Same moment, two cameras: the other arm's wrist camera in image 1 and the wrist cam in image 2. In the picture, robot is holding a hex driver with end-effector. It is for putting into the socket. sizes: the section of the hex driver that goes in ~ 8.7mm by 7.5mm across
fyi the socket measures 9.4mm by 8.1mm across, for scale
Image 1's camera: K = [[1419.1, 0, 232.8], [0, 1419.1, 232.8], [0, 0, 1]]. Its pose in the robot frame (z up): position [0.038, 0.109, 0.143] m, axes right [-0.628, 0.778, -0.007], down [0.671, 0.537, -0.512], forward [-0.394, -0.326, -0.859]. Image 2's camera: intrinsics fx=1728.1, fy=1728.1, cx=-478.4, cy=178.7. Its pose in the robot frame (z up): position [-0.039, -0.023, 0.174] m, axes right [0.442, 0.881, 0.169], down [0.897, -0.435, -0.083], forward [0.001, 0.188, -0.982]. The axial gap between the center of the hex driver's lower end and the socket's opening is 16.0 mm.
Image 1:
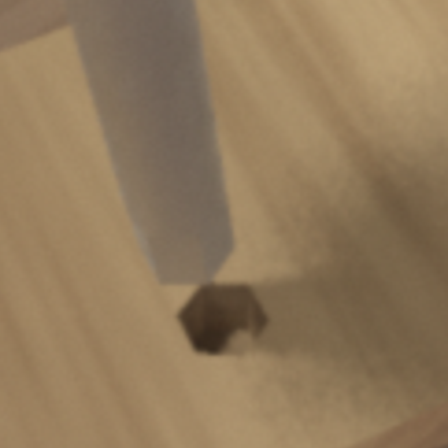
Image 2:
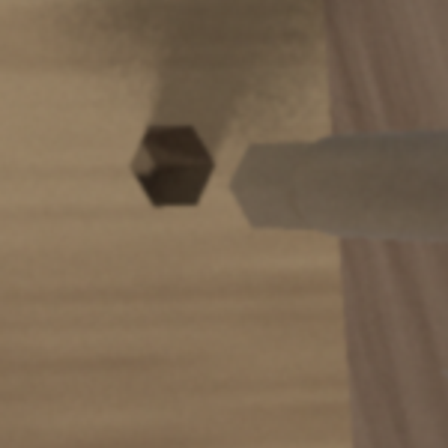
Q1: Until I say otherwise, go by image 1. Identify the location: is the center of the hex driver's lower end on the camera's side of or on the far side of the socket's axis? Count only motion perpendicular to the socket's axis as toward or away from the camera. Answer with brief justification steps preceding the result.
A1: Image 1: tip at [187, 249], socket at [222, 318]
Image 2: tip at [269, 185], socket at [172, 165]
Let g be the gap along the axis, d the offset away from image 1's camera, and s the offset to the right in image 1
s ≈ -3.0 mm
In image 1 it looks 6.3 mm out along the axis: 0.46 g + 0.89 d + 0.02 s = 6.3
In image 2 it looks 7.7 mm out along the axis: 0.51 g - 0.74 d + 0.44 s = 7.7
Solving: g = 16.0 mm, d = -1.1 mm
Final answer: Camera's side

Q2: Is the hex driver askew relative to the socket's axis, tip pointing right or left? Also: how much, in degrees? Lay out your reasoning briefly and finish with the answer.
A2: Tip at [187, 249]
30 mm back along its center line: [142, 53]
If it were straight, that would be at [173, 39]
The difference has a component of 31.2 px left
At about 14.01 px/mm, that's 31.2 / 14.01 = 2.2 mm
Its tail end leans asin(2.2 / 30) = 4° that way, so its tip points right
Final answer: Right, 4°

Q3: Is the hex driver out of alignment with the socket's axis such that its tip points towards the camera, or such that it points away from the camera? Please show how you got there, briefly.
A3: Tip at [187, 249]
30 mm back along its center line: [142, 53]
If it were straight, that would be at [173, 39]
The difference has a component of 11.6 px towards the camera
At about 11.07 px/mm, that's 11.6 / 11.07 = 1.0 mm
Its tail end leans asin(1.0 / 30) = 2° that way, so its tip points away from the camera
Final answer: Away

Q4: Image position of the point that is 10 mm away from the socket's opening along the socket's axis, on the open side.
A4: [221, 269]

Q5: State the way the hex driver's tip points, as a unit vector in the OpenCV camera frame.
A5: [0.08, 0.48, 0.88]

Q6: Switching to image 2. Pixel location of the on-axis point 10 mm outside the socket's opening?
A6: [230, 156]

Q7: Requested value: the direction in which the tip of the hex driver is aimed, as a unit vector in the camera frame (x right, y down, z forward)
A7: [-0.17, 0.00, 0.98]

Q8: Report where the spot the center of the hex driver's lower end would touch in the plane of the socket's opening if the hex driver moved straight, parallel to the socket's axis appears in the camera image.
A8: [173, 197]

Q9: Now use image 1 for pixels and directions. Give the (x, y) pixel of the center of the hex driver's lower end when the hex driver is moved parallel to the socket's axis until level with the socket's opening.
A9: [193, 330]
